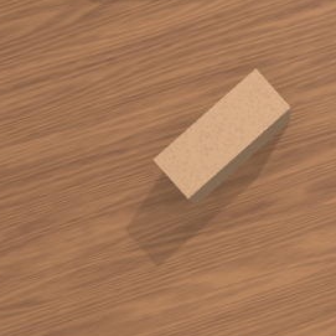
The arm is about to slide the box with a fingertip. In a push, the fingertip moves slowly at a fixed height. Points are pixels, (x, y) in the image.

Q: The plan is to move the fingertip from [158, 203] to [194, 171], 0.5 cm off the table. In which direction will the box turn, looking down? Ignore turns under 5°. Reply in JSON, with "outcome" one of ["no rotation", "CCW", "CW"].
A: {"outcome": "no rotation"}
